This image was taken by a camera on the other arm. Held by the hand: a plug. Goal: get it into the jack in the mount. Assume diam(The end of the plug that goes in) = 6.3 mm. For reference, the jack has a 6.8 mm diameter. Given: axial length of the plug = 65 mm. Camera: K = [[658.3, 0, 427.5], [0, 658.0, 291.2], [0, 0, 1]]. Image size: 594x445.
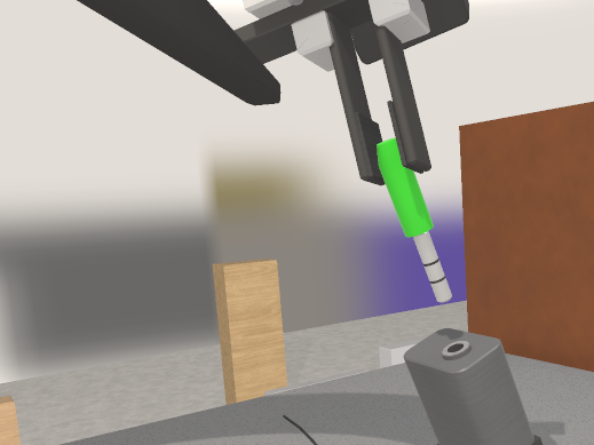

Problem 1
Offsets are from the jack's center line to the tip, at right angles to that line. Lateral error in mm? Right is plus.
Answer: 2.8 mm
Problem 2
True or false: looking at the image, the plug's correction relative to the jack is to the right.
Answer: False
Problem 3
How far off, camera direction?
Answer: 8.8 mm too far from the camera.
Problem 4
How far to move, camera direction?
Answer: 8.8 mm toward the camera.
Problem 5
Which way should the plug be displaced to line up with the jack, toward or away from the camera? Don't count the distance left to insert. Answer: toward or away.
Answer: toward
